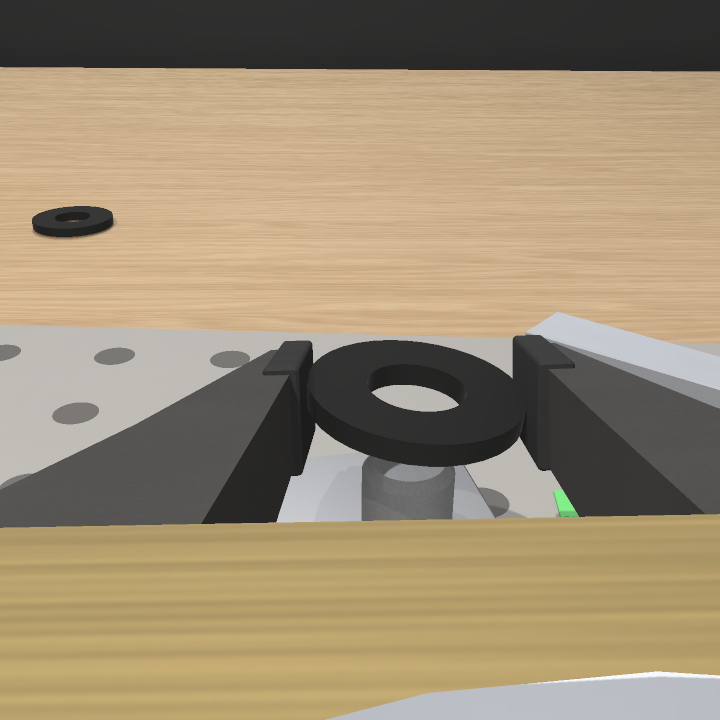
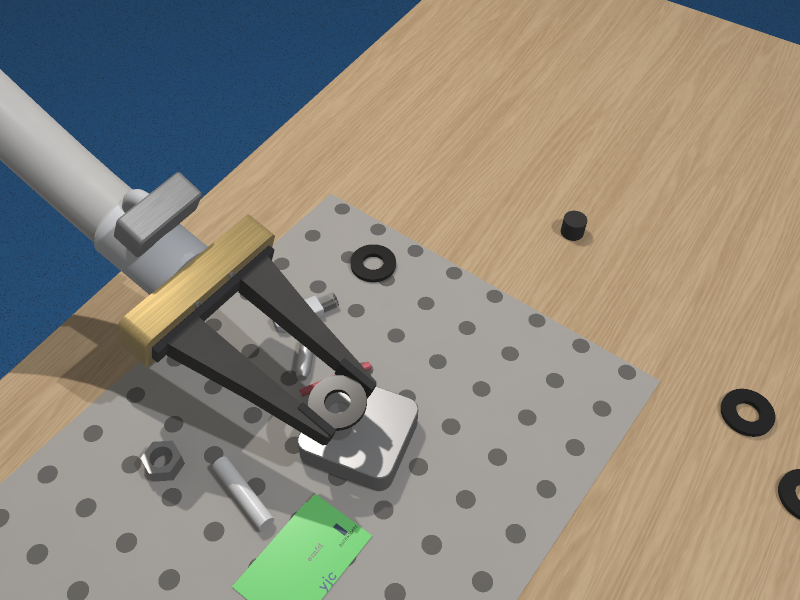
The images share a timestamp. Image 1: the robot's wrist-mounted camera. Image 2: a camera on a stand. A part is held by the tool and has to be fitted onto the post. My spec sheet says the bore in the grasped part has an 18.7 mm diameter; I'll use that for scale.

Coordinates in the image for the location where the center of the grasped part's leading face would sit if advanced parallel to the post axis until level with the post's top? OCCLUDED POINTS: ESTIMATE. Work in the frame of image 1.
(411, 459)
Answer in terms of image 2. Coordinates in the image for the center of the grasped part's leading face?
(337, 404)
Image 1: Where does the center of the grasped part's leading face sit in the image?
(413, 408)
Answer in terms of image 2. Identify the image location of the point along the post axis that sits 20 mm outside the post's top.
(337, 396)
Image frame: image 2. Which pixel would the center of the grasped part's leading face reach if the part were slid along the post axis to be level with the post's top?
(338, 412)
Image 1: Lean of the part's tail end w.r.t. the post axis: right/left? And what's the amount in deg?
right, 5 degrees
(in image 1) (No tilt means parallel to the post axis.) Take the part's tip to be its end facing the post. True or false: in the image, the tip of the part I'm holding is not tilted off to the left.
False
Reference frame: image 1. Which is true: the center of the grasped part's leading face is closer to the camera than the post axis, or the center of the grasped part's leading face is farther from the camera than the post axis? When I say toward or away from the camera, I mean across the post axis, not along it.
farther
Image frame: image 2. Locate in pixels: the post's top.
(338, 411)
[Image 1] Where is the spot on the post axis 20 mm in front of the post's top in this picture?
(412, 368)
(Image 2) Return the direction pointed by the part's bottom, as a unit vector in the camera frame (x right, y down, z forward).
[0.03, 0.55, 0.84]
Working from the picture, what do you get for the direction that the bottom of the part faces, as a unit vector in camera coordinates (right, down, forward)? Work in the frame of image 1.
[-0.10, 0.89, 0.44]
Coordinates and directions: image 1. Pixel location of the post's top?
(408, 461)
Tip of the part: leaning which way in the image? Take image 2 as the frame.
Right
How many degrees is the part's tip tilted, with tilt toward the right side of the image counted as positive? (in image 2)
3°
